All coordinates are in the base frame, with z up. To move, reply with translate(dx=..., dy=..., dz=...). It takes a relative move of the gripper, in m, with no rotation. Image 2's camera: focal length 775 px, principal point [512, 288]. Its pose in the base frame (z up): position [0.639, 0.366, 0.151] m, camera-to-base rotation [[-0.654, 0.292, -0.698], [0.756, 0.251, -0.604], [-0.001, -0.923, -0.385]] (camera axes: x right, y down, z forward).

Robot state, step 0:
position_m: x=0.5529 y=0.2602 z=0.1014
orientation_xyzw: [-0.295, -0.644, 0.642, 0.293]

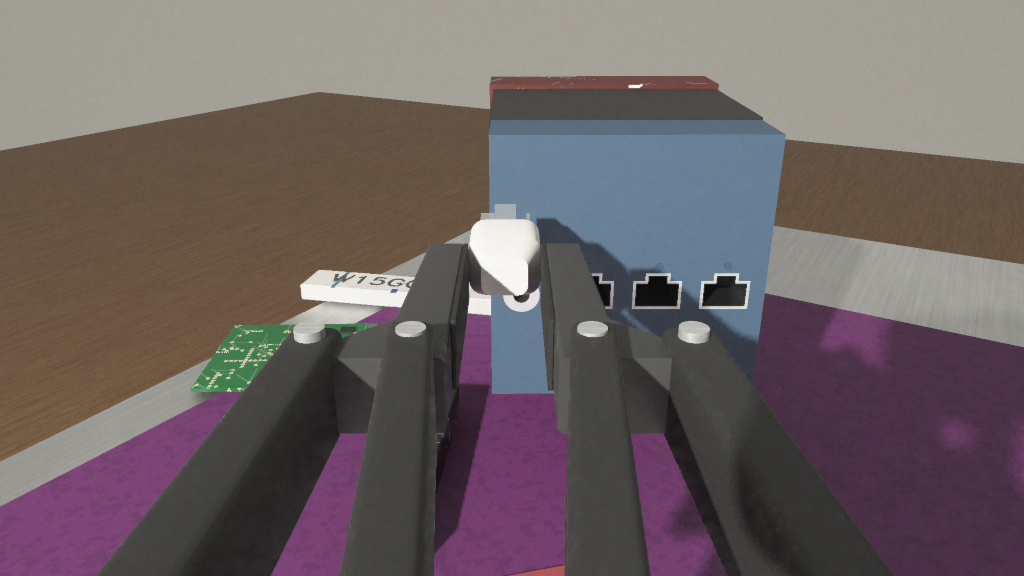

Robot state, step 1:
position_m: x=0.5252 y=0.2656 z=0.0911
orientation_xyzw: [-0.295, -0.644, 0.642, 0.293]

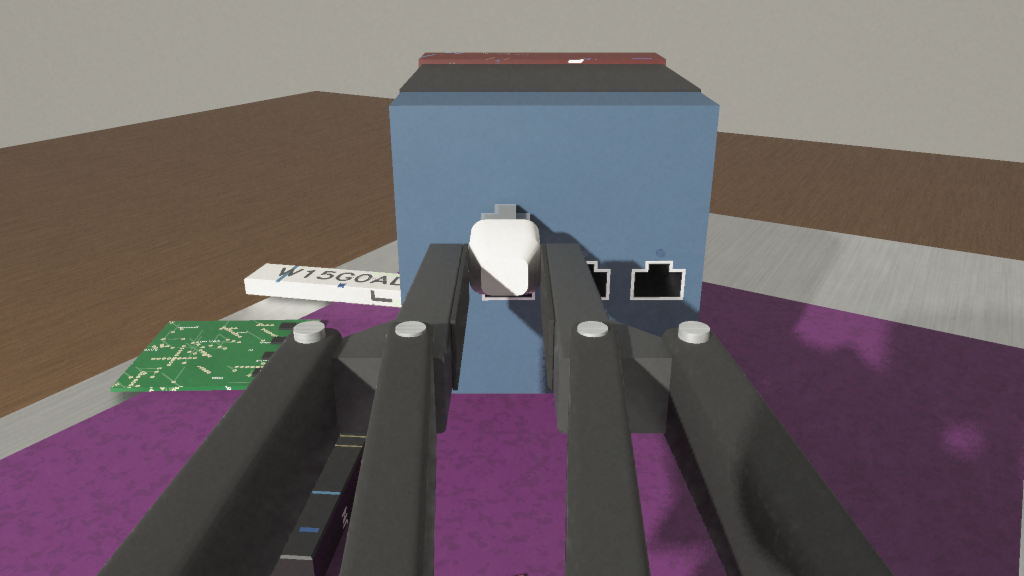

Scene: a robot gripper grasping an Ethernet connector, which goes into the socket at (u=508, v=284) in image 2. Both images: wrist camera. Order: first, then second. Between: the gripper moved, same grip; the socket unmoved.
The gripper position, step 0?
x=0.5529 y=0.2602 z=0.1014

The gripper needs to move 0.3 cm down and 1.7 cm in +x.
translate(dx=0.0170, dy=0.0000, dz=-0.0030)
